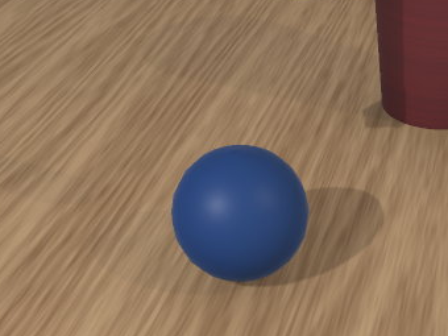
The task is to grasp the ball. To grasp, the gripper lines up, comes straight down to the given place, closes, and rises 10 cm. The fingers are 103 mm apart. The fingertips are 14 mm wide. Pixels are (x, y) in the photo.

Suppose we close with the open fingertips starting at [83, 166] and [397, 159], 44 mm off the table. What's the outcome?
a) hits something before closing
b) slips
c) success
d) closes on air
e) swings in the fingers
b
